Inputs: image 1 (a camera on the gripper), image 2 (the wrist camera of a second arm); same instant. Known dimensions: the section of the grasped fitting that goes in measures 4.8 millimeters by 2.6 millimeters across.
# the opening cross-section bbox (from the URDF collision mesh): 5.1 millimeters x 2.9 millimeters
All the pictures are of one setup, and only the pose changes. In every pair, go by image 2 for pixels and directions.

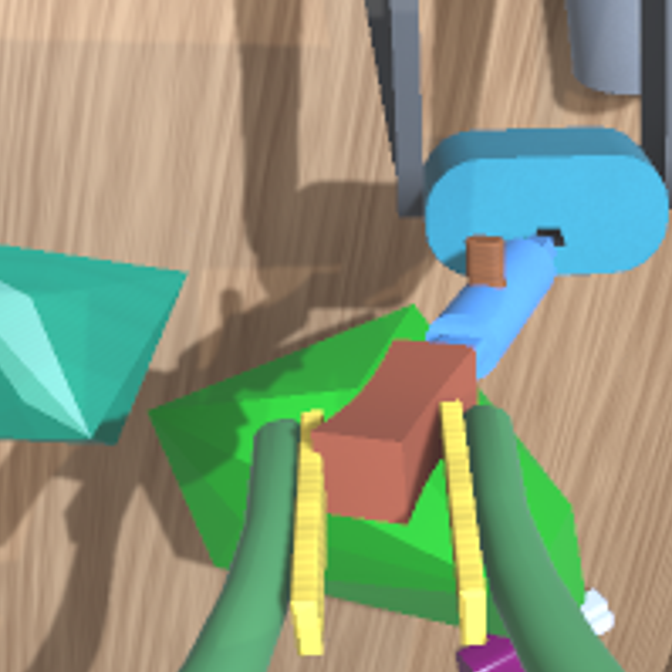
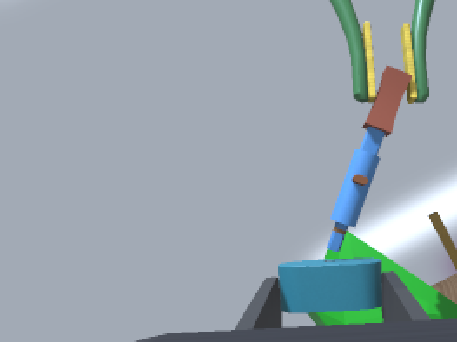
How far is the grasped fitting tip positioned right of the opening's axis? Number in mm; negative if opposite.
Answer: 1.6
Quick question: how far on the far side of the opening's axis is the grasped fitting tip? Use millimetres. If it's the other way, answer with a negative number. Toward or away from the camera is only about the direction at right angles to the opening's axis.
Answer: -0.4
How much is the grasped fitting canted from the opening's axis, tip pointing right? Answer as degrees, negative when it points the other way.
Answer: -22
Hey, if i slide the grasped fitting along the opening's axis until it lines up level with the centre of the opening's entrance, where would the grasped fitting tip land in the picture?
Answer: (333, 261)

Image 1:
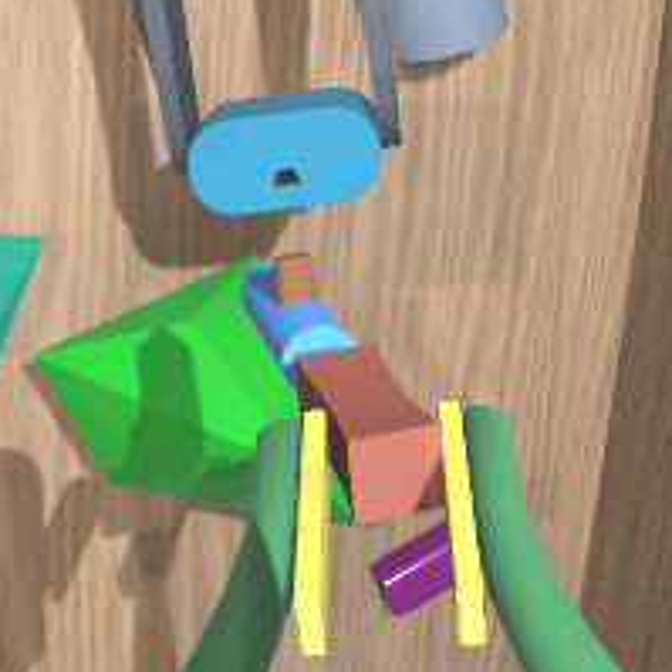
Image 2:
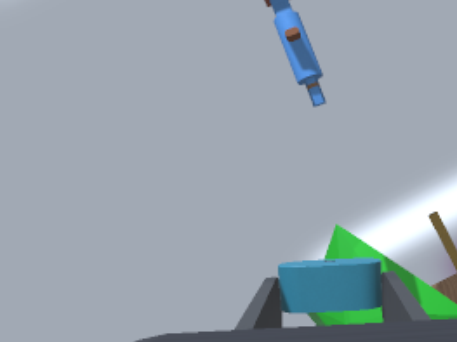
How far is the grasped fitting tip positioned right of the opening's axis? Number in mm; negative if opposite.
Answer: -0.6
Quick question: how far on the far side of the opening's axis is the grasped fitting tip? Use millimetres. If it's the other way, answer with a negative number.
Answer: -3.0
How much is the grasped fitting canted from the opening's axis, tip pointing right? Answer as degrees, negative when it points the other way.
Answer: 17
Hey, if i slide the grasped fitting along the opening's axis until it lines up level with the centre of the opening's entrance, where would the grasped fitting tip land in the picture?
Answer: (327, 262)

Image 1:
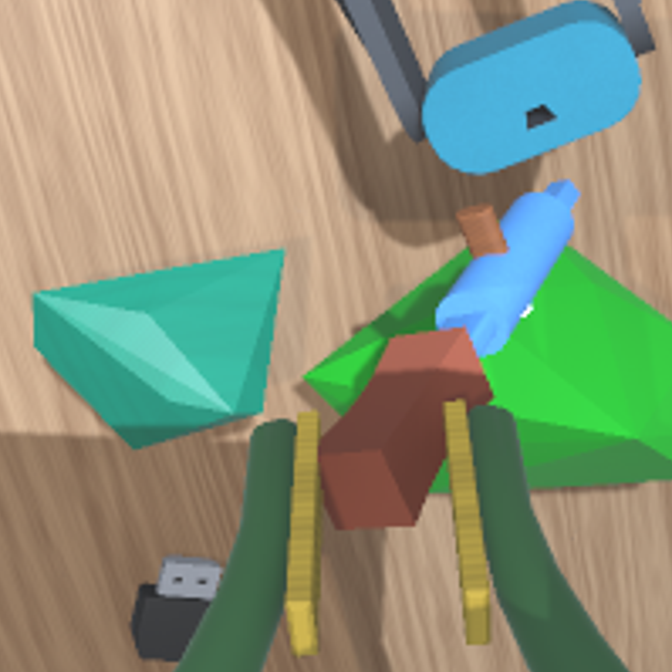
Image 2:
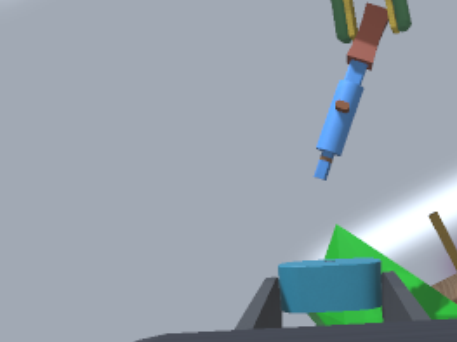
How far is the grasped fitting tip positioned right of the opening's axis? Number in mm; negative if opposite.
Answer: -2.0
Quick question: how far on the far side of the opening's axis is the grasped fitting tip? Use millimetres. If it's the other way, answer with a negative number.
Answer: 2.2
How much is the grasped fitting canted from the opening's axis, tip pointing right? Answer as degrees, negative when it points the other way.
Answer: -21
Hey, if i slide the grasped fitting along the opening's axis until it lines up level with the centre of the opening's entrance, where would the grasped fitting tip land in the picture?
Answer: (323, 260)

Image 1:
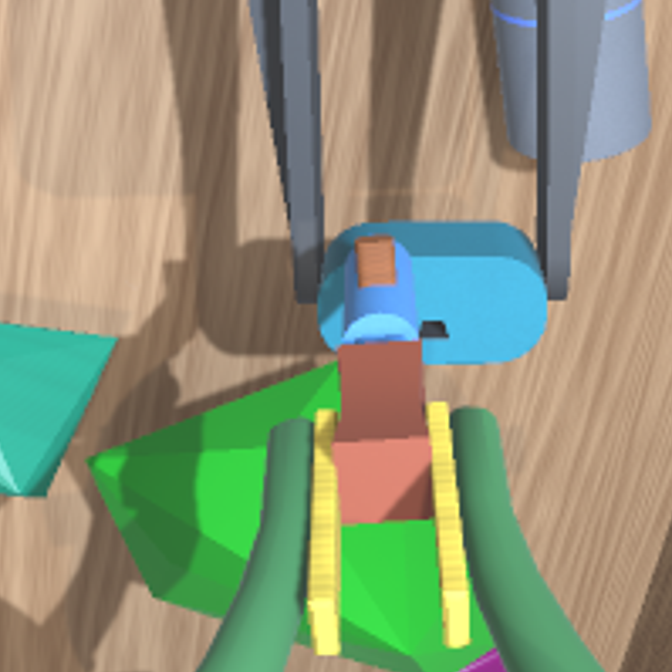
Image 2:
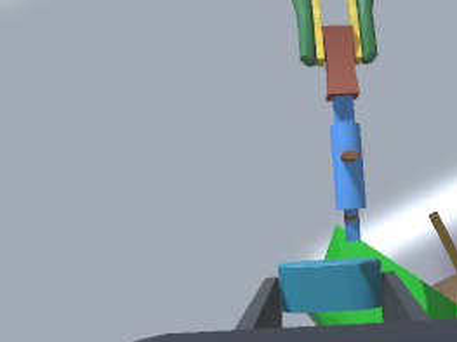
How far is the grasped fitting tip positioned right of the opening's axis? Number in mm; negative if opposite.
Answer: 8.6
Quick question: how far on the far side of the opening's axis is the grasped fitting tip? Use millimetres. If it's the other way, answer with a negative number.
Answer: -18.0
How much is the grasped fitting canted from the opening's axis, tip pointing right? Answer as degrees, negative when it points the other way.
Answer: 2
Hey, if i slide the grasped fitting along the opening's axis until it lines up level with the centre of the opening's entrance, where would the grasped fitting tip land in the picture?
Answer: (354, 265)
